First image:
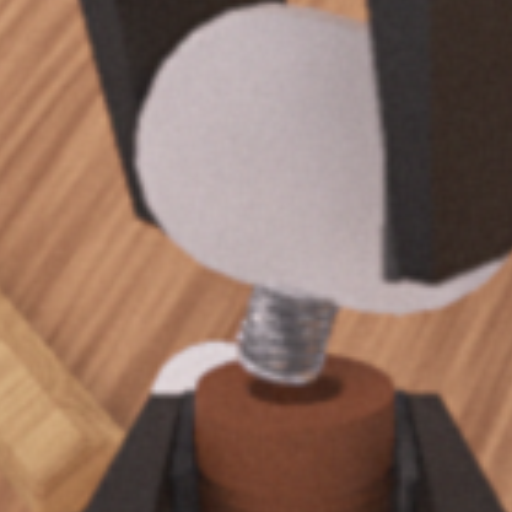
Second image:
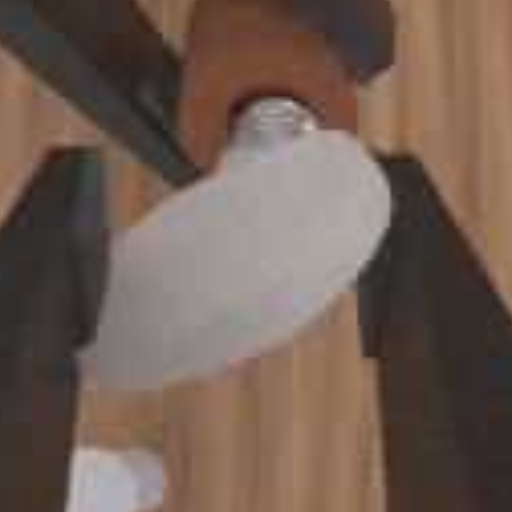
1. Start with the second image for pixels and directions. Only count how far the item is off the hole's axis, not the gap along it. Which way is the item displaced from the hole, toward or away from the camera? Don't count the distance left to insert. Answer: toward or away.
toward
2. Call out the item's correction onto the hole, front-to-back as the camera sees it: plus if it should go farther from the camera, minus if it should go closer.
+1.1 mm
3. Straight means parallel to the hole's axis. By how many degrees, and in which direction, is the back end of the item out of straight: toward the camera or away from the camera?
2°, away from the camera
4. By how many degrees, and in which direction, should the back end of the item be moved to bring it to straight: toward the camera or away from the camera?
2°, toward the camera
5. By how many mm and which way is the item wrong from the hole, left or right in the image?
1.6 mm right
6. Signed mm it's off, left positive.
-1.6 mm
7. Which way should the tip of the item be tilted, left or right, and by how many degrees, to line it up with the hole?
Left, 18 degrees
